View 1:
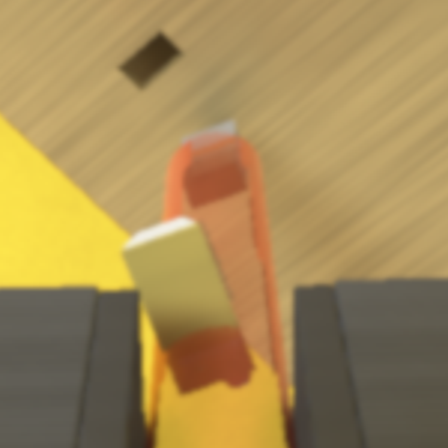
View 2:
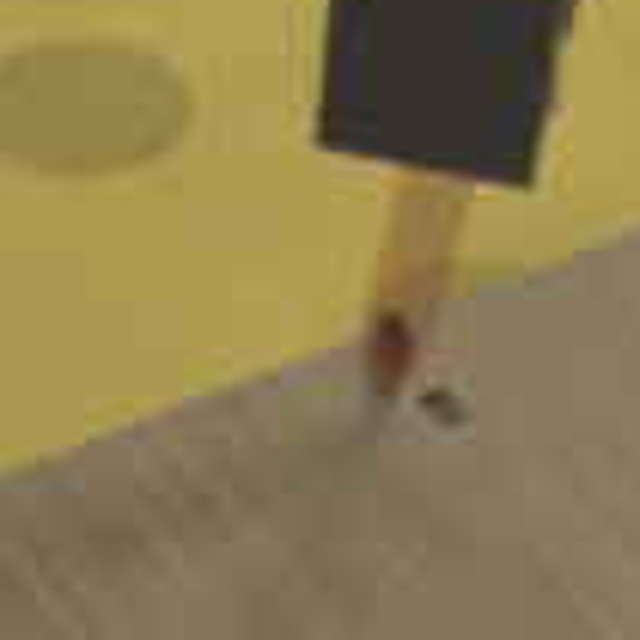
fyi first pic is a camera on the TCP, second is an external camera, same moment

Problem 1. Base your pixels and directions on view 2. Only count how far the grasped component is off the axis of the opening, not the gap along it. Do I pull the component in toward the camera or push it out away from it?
Push it out away from the camera, 4 mm.
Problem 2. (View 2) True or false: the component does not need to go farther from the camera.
False
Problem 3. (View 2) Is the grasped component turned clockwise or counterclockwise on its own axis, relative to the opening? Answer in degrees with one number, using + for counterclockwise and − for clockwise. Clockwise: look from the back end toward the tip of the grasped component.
-22
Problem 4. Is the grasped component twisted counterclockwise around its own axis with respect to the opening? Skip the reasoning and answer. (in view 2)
no
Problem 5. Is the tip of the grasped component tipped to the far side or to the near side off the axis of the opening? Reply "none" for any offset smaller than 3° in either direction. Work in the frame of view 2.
far side
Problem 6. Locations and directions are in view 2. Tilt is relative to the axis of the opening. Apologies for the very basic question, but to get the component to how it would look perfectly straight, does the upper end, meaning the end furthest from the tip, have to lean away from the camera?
Yes
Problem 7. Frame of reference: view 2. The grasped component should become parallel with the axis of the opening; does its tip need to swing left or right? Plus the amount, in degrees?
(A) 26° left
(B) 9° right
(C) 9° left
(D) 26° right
B
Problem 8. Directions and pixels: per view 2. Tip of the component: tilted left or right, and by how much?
Left by 9°
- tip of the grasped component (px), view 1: (213, 133)
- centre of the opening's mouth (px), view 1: (151, 61)
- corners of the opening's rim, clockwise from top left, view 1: (116, 67), (160, 30), (185, 55), (141, 92)
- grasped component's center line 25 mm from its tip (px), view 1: (215, 242)
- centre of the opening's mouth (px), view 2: (442, 408)
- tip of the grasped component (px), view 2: (369, 425)
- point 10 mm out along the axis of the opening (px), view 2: (445, 330)
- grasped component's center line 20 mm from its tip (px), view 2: (408, 284)
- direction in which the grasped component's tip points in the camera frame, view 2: [-0.12, 0.67, 0.73]
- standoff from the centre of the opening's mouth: 1 mm
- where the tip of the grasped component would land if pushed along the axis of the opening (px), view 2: (369, 434)
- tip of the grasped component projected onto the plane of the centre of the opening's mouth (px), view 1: (213, 127)
